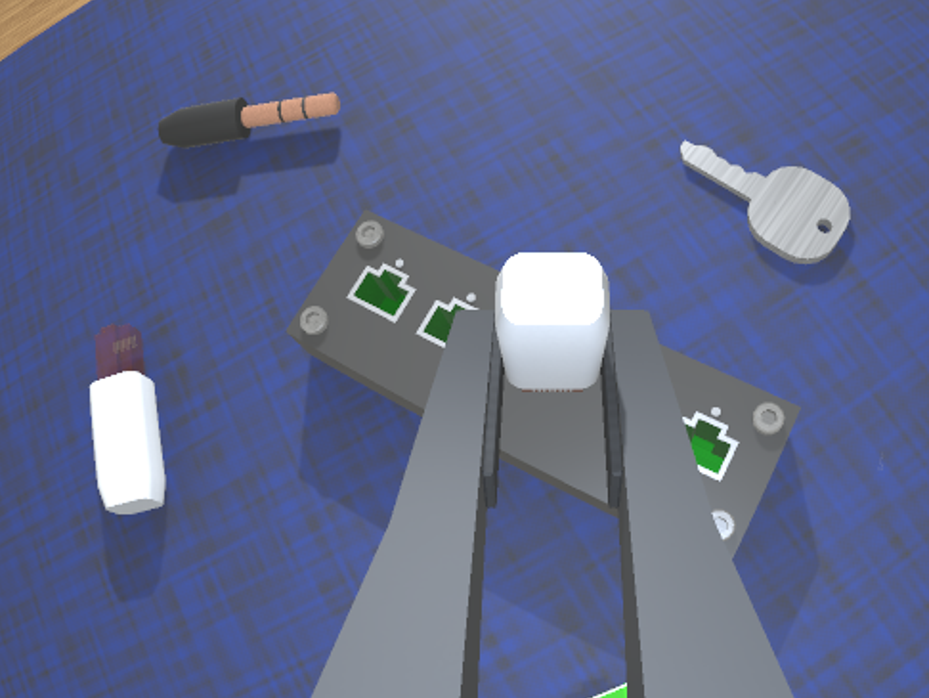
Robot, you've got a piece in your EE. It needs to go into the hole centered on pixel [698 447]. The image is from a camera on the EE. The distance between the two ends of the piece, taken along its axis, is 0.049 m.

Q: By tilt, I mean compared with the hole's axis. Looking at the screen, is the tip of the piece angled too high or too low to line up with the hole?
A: Too high
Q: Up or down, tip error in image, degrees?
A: Up 3°
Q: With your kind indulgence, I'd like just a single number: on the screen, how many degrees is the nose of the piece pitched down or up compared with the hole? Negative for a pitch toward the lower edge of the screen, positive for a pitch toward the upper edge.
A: +3°
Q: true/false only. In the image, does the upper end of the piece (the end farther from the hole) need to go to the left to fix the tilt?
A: true
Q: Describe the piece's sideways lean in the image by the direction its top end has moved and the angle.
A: Right, 6°
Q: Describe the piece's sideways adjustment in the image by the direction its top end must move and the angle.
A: Left, 6°
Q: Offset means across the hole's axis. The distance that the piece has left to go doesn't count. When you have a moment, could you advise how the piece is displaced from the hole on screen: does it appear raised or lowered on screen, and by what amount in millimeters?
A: Raised, 11.9 mm
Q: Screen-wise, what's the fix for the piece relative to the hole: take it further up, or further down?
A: Take it further down on the screen.
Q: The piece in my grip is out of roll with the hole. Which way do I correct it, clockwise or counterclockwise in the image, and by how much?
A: Clockwise, by 28°.
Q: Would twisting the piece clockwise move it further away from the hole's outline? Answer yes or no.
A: No
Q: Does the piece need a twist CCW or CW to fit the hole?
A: It needs a 28° twist CW.
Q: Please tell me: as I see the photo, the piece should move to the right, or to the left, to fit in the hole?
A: To the right
